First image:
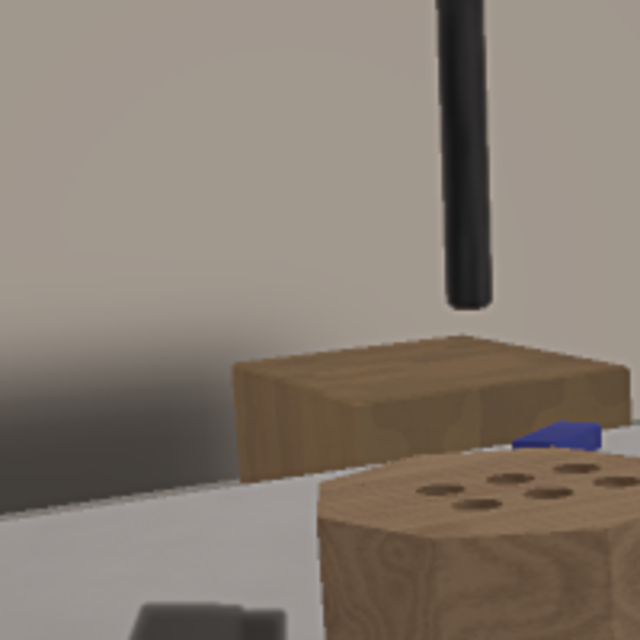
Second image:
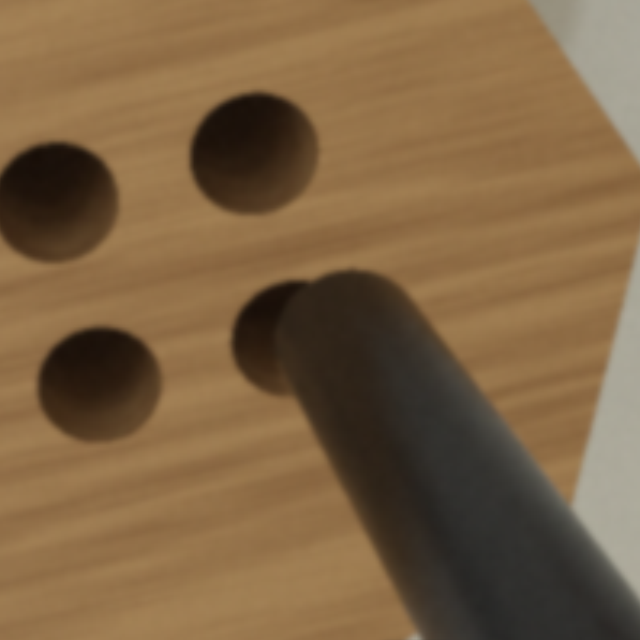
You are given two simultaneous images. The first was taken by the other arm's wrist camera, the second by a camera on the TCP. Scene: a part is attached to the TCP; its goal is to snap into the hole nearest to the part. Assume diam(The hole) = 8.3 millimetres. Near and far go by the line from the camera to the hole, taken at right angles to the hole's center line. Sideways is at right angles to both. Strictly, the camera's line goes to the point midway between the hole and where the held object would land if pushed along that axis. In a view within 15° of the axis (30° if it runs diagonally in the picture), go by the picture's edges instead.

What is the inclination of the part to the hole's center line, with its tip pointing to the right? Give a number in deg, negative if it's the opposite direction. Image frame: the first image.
-2
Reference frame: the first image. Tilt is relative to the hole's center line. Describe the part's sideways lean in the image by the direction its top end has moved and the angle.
Right, 2°
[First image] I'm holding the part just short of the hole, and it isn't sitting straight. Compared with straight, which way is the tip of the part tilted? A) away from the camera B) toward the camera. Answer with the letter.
A
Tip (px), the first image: [469, 307]
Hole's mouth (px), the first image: [476, 504]
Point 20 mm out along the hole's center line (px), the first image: [469, 381]
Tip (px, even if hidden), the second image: [346, 334]
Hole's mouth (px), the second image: [254, 154]
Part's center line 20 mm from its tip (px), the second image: [439, 481]
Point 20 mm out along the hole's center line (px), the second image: [316, 257]
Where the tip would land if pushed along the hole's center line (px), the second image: [241, 155]
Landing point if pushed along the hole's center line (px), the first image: [481, 504]
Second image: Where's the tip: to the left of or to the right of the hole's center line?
Left
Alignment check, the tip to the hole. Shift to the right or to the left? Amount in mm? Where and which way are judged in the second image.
0.7 mm right
